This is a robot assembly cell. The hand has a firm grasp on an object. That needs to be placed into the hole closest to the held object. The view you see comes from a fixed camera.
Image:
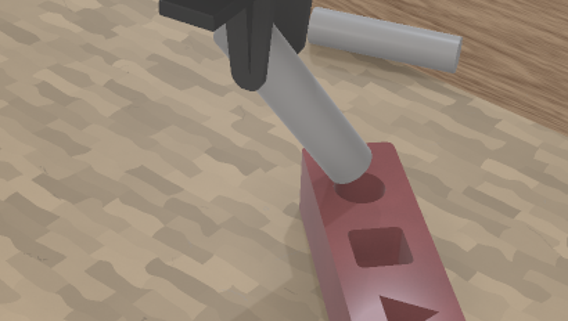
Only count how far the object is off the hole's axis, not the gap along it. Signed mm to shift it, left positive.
-5.5 mm

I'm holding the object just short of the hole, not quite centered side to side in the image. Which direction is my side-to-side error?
Leftward.

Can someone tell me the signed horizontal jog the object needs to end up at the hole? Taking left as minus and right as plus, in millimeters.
+5.5 mm

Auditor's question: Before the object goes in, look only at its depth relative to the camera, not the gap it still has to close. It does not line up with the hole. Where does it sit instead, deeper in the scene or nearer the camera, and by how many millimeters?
Deeper in the scene, 6.4 mm

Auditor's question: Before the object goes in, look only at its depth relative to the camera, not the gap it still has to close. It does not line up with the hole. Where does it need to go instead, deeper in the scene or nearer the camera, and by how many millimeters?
Nearer the camera, 6.4 mm

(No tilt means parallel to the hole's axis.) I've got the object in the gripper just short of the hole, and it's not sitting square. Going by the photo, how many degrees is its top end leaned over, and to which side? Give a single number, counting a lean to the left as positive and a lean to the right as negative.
31.3°

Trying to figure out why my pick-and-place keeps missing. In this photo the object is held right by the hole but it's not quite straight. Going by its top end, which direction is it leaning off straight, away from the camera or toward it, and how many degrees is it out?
Toward the camera, 15.4°

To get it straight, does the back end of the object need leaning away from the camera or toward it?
Away from the camera

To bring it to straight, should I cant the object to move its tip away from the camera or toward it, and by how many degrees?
Tip toward the camera, 15.4°
